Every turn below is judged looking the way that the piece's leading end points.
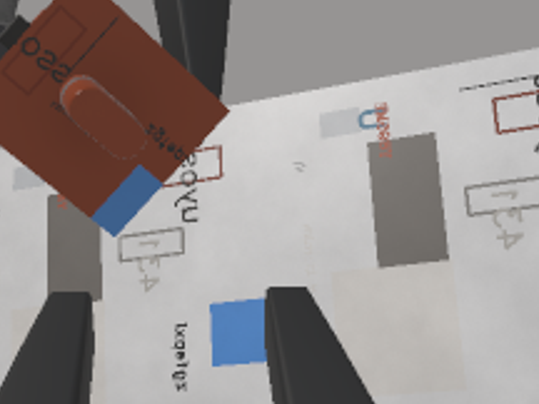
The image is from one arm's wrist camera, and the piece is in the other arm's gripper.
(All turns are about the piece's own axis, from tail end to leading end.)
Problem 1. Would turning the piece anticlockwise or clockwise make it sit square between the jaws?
Clockwise
